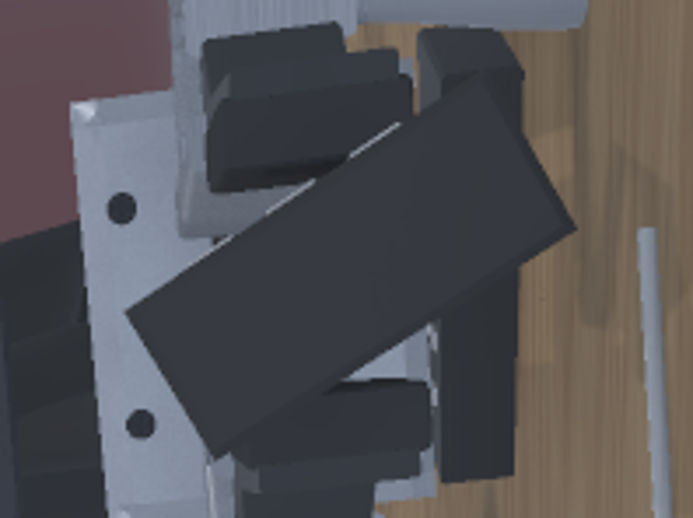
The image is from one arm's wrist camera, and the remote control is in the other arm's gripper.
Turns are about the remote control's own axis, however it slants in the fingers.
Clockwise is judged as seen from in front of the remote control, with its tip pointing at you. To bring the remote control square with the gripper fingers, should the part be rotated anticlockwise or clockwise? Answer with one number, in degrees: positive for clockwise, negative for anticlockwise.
27
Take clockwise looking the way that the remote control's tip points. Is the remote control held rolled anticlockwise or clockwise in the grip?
clockwise
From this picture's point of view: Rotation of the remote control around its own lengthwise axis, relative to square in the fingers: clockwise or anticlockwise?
anticlockwise
